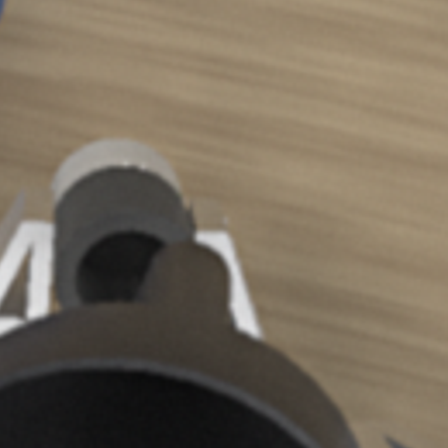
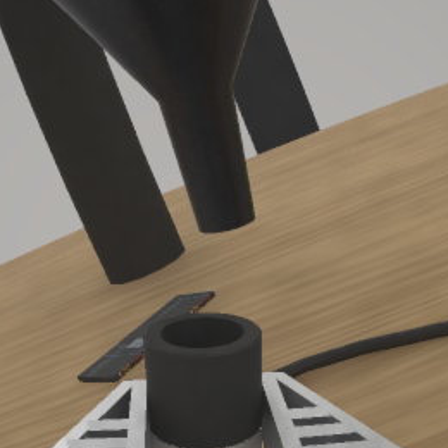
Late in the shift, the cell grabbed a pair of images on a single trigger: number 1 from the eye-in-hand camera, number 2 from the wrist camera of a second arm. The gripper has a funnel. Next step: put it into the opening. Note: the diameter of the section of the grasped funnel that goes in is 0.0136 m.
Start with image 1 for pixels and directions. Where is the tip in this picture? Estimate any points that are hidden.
(190, 278)
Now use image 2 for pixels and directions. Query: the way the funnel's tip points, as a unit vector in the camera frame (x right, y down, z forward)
[0.24, 0.91, 0.34]
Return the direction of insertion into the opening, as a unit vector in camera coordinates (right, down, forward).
[0.04, 0.95, 0.31]
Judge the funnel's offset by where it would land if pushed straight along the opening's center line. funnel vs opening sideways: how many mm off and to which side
5.2 mm, right
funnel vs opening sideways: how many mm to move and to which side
5.2 mm, left
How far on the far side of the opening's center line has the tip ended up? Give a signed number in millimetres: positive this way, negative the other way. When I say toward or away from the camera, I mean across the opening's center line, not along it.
9.2
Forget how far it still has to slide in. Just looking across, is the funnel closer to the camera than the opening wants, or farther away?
farther away
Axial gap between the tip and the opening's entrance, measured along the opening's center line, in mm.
18.0 mm
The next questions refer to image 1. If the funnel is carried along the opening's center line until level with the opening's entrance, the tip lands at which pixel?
(175, 225)
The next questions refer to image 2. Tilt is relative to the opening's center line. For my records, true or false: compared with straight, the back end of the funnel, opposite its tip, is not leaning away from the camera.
True
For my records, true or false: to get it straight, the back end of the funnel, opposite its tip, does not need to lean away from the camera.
False
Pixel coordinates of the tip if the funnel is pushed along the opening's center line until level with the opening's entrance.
(229, 313)
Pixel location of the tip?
(227, 223)
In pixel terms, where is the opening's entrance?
(202, 331)
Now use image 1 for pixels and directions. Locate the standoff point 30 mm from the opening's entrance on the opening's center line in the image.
(146, 382)
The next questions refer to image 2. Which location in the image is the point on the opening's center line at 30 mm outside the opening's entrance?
(195, 166)
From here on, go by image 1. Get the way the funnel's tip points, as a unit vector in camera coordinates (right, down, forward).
[0.16, -0.41, 0.90]
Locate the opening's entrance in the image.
(128, 279)
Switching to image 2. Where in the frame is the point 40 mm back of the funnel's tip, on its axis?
(174, 13)
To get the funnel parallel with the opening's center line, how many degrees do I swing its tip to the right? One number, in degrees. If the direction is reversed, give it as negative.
-11.7
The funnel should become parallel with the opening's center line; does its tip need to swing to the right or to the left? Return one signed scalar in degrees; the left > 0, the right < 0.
11.7
